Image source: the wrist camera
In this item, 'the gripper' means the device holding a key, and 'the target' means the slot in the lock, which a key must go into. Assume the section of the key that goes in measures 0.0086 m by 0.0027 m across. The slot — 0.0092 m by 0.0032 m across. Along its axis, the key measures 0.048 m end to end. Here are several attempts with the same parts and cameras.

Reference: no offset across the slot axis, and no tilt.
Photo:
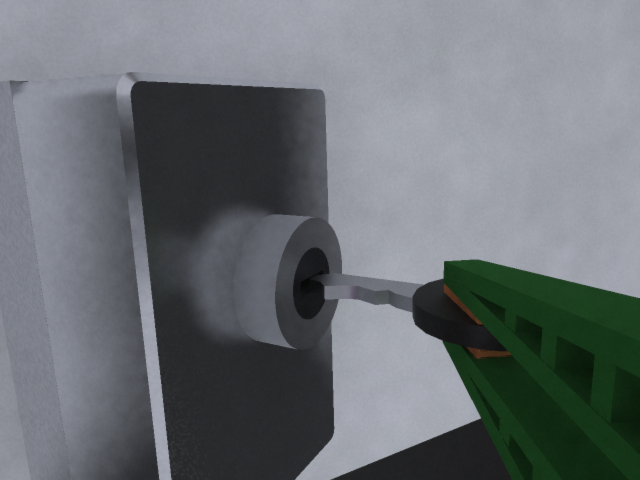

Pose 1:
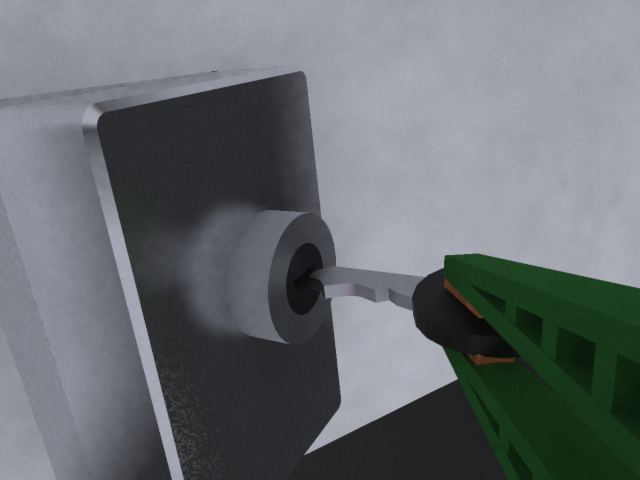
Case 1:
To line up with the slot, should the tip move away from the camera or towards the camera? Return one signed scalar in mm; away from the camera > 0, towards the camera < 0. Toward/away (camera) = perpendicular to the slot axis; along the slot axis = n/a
-0.1
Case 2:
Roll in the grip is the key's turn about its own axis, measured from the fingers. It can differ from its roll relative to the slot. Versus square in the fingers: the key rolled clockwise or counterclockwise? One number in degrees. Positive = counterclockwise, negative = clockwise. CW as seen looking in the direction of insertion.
10.1
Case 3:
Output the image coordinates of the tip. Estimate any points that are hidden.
(312, 279)
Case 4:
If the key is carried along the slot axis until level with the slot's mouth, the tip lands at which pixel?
(305, 278)

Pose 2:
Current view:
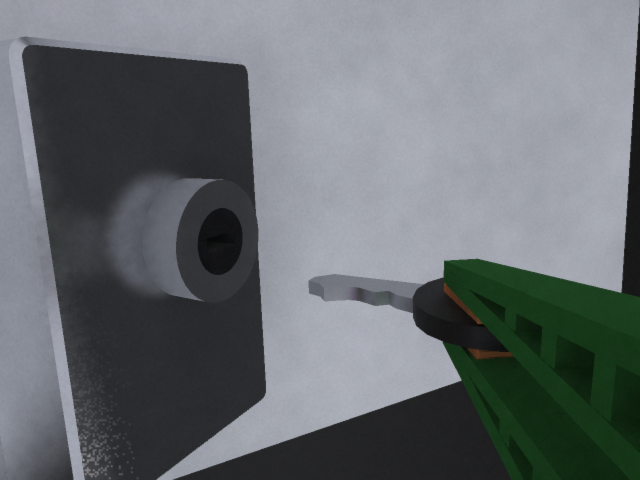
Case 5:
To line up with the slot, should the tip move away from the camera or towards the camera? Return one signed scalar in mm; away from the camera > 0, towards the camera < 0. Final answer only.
-3.2
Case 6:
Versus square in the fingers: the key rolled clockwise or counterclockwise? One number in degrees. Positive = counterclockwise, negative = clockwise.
1.4
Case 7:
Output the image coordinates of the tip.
(311, 285)
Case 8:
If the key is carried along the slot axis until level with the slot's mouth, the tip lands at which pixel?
(226, 271)

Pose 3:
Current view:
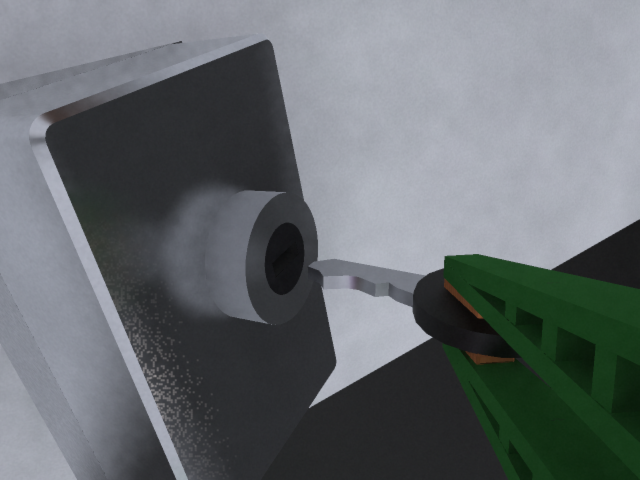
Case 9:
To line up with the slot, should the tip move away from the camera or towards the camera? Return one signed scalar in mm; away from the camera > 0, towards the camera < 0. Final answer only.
-1.4
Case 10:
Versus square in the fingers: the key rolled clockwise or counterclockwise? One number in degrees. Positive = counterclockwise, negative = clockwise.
6.6
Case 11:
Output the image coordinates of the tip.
(311, 270)
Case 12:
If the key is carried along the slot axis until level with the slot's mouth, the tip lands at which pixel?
(288, 267)

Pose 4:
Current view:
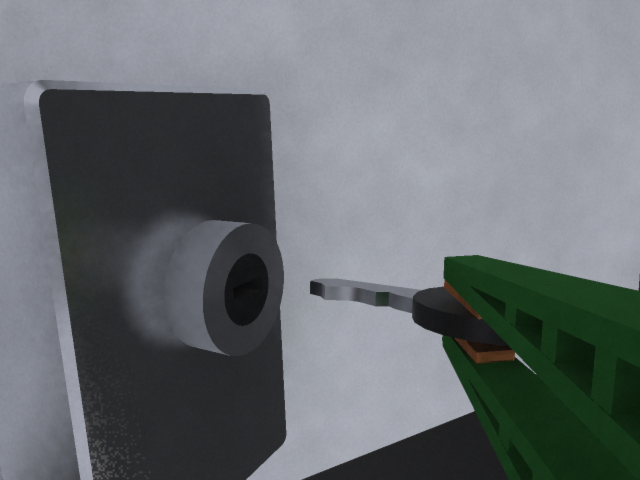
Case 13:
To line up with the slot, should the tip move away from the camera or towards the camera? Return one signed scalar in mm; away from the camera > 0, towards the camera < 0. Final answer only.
-6.5
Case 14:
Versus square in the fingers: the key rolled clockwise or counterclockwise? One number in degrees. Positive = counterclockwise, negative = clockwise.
-7.5
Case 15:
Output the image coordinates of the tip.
(313, 286)
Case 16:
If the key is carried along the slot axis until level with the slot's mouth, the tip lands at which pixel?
(267, 279)

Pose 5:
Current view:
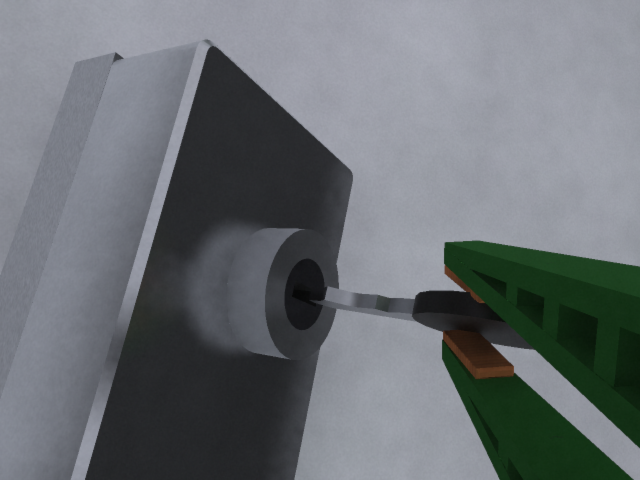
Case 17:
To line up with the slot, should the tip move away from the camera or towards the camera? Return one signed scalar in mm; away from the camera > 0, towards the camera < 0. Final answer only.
0.2
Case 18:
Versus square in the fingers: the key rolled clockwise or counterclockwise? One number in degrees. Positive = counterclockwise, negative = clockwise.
-31.2
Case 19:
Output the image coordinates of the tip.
(313, 294)
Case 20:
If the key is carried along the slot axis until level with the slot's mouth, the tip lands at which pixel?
(305, 294)

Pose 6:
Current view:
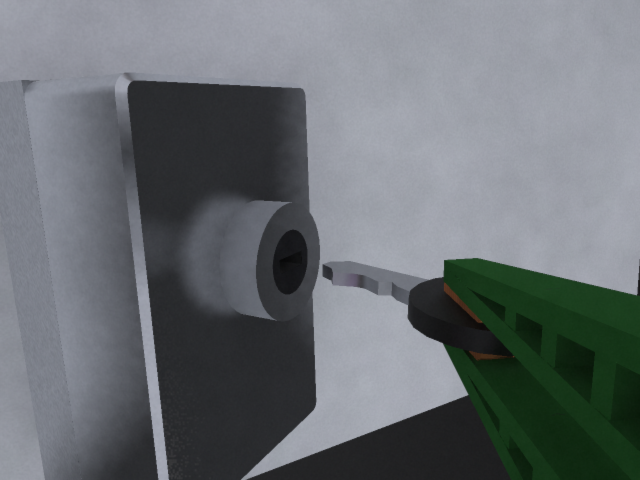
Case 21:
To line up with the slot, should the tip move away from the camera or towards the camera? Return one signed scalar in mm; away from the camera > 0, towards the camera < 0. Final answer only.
3.6
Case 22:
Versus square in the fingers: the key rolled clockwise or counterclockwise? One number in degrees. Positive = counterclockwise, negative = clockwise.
-0.3
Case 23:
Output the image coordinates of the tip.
(326, 269)
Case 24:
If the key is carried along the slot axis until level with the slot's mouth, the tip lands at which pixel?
(282, 263)
